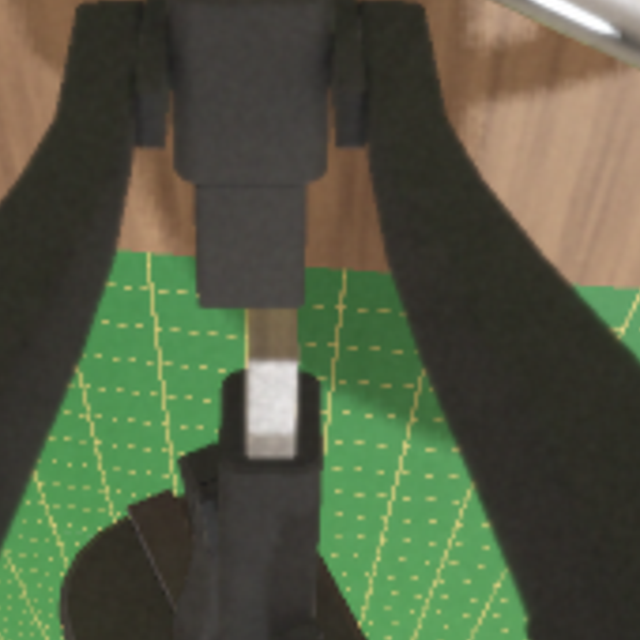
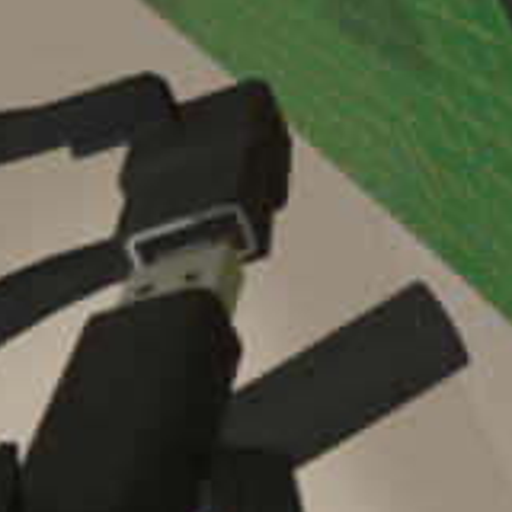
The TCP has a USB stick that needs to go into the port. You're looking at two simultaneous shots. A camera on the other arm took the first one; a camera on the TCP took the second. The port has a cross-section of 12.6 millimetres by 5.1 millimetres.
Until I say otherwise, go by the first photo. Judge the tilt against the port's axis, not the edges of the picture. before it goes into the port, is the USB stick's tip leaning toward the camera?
no

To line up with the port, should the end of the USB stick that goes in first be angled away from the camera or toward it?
toward

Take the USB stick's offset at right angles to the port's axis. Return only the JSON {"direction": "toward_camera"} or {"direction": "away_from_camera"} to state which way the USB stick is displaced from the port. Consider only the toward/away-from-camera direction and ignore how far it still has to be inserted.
{"direction": "away_from_camera"}

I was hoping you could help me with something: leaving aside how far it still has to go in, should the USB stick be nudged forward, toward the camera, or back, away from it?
forward

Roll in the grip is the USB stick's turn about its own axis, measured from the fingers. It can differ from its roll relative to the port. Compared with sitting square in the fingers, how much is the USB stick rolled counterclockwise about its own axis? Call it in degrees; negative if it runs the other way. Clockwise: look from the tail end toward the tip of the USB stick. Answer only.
26

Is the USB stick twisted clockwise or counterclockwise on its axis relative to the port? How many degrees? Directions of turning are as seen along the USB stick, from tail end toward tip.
1 deg counterclockwise
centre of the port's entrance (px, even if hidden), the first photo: [250, 241]
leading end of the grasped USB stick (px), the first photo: [273, 318]
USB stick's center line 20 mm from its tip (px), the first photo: [269, 476]
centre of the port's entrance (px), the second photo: [191, 245]
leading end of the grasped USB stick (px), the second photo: [187, 272]
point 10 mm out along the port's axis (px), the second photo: [182, 288]
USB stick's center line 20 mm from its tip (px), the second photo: [146, 382]
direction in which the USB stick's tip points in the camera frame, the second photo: [0.24, -0.58, 0.78]
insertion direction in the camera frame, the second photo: [0.14, -0.55, 0.83]
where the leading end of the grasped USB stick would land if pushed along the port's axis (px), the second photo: [197, 225]
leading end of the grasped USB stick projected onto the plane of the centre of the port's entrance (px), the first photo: [274, 229]

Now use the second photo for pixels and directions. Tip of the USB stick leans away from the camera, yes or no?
No

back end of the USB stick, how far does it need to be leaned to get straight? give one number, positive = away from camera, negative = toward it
-4°
